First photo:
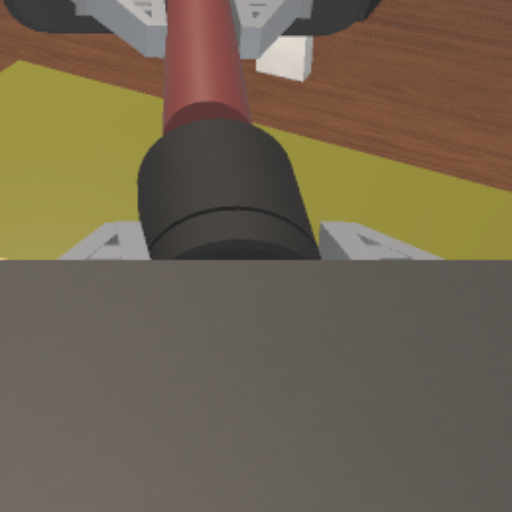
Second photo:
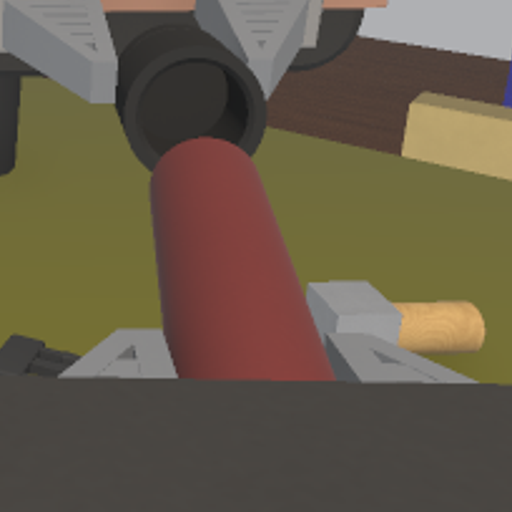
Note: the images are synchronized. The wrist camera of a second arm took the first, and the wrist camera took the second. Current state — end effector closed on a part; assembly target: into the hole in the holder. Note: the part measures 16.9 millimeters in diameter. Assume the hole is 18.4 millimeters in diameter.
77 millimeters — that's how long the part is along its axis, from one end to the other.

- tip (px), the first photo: [208, 142]
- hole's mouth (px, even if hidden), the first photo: [214, 182]
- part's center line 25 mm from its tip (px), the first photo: [204, 83]
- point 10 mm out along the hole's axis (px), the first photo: [208, 145]
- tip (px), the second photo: [204, 190]
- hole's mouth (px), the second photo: [195, 116]
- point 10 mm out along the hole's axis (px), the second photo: [205, 131]
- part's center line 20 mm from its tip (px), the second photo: [218, 249]
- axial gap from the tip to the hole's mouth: 20.3 mm
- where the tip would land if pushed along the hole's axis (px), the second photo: [184, 154]
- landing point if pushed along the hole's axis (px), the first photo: [220, 215]

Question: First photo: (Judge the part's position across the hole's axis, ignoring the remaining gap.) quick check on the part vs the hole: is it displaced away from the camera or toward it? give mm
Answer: away from the camera, 6.8 mm

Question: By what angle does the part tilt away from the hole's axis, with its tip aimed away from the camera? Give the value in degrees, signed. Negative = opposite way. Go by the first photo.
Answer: -6

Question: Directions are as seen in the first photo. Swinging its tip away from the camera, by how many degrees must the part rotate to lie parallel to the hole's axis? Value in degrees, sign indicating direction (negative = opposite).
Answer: 6
